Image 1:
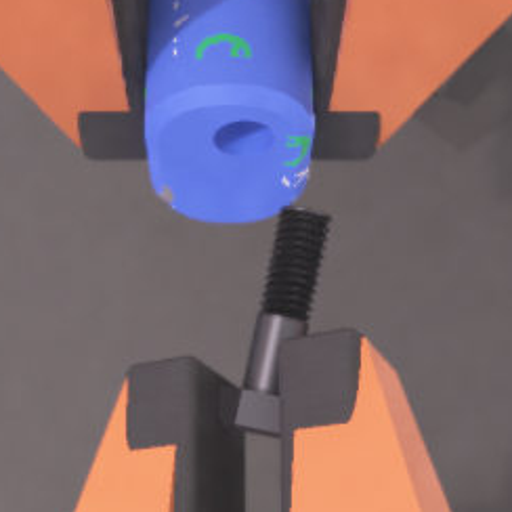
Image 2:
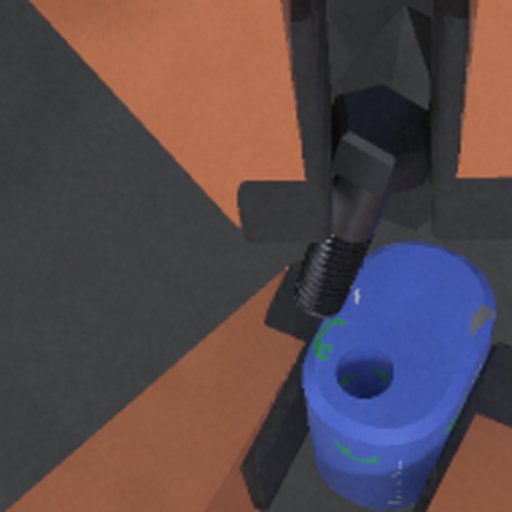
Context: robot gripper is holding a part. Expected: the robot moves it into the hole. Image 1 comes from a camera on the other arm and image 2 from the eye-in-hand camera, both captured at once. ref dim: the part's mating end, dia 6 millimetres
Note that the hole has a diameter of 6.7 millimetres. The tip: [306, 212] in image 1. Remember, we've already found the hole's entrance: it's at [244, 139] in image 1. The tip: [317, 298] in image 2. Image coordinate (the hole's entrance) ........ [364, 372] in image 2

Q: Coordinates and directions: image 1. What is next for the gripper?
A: Swing the part's back end 13° right and 18° towards the camera, pivoting on its tip. Move the part 6.6 mm left and 2.9 mm towards the camera. Then slide it straight in.
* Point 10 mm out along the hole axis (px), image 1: [244, 223]
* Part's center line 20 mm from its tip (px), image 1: [267, 393]
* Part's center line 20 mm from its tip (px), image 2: [373, 157]
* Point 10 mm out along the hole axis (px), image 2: [363, 327]
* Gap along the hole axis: 7.3 mm
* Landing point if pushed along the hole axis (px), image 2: [321, 332]
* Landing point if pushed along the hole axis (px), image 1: [304, 152]
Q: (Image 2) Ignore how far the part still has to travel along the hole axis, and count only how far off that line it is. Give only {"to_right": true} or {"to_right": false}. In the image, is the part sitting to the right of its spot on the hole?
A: {"to_right": false}
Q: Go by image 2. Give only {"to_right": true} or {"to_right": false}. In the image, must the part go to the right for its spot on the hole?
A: {"to_right": true}
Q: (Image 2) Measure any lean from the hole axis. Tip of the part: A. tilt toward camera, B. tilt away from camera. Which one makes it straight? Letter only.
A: B
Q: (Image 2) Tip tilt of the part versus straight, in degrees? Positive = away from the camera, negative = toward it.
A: -10°
